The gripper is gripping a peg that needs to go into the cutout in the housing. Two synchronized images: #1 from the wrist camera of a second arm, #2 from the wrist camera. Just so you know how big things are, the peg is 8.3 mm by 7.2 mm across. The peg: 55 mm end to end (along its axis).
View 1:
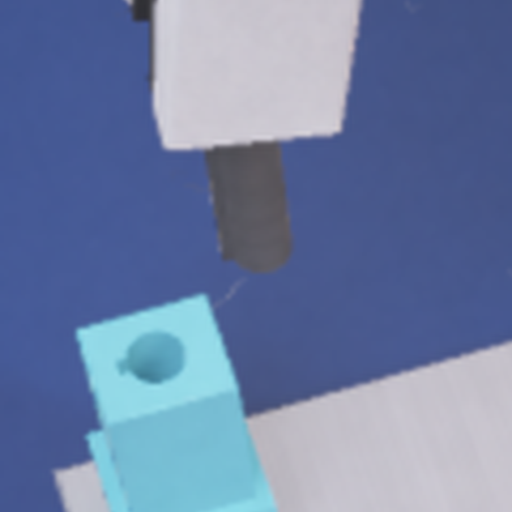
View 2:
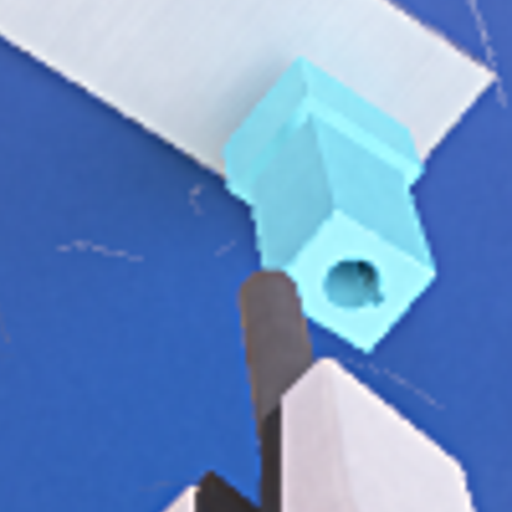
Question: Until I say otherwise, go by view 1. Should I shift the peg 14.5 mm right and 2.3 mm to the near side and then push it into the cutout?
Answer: No. That move goes the wrong way. Twist the peg 4° counterclockwise, as seen from its back end. Shift the peg 14.5 mm left and 2.3 mm to the near side. Then slide it straight in.
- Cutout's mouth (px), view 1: [156, 357]
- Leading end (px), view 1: [261, 247]
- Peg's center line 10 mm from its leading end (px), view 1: [254, 194]
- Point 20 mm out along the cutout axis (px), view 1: [134, 258]
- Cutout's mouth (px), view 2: [352, 283]
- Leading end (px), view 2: [269, 295]
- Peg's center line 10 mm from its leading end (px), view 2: [277, 346]
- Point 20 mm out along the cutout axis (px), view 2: [376, 379]
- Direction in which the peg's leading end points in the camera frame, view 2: [-0.11, -0.35, 0.93]
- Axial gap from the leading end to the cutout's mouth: 15.2 mm
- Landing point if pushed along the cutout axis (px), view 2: [257, 227]
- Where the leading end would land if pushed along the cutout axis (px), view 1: [272, 322]
